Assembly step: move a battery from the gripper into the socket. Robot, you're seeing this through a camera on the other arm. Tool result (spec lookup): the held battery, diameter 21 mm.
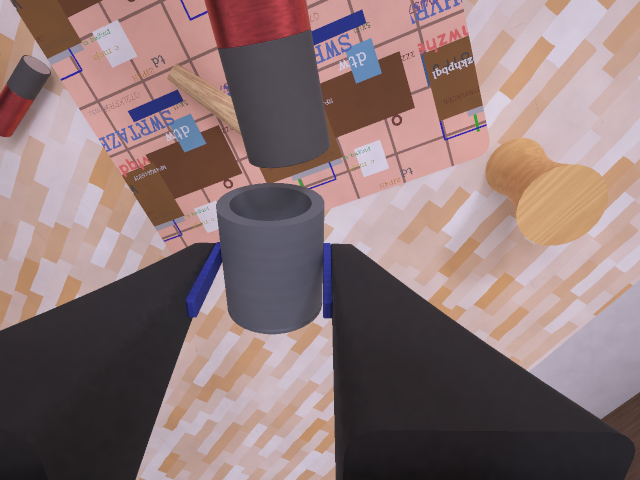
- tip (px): (289, 152)
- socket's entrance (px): (270, 202)
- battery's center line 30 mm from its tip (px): (260, 20)
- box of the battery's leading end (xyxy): [249, 137, 330, 169]
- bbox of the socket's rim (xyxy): [229, 187, 311, 220]
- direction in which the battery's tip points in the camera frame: [0.17, 0.84, 0.52]
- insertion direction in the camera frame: [-0.02, 0.86, 0.50]

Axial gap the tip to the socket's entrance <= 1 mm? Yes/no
no
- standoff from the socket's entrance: 13 mm
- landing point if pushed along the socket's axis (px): (290, 201)
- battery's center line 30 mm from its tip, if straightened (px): (287, 17)

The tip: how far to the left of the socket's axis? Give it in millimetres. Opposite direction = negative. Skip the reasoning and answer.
-5

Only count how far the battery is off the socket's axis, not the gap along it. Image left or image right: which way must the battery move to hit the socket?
Image left

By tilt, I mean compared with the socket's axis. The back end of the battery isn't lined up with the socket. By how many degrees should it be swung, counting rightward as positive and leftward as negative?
+11.1°

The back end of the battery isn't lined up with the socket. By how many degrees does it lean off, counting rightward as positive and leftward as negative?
-11.1°
